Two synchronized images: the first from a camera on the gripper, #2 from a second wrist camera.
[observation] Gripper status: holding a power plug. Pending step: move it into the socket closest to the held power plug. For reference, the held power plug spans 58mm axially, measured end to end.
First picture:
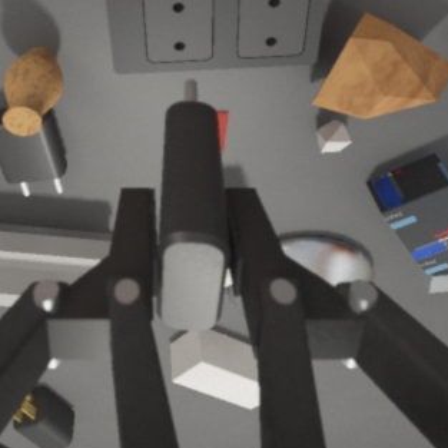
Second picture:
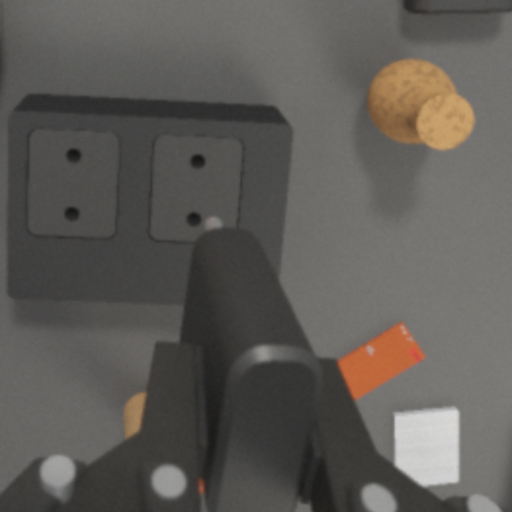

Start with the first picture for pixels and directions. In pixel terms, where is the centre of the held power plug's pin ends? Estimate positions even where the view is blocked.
(189, 106)
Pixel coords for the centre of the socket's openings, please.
(179, 27)
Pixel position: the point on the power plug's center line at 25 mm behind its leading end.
(189, 168)
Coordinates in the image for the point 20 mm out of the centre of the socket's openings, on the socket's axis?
(182, 57)
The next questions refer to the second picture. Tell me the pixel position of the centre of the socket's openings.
(195, 190)
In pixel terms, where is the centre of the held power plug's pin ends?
(207, 261)
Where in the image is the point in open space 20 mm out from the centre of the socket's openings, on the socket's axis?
(199, 216)
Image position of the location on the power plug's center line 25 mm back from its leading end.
(226, 322)
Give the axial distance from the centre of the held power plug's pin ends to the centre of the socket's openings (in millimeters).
46
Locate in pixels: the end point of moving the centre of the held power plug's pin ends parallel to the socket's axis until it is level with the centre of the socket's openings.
(195, 190)
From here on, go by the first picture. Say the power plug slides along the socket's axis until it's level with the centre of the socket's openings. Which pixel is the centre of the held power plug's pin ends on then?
(179, 27)
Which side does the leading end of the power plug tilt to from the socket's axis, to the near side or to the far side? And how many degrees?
2° to the far side
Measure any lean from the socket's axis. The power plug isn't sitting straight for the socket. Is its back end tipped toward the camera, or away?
Toward
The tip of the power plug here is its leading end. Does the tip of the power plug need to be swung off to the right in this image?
No.
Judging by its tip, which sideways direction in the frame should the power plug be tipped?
Left
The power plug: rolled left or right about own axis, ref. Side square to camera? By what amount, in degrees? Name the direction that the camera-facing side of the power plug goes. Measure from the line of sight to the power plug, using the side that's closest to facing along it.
3° right
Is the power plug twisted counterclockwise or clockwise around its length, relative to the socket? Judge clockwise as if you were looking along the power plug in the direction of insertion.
clockwise
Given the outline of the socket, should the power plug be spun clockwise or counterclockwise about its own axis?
counterclockwise
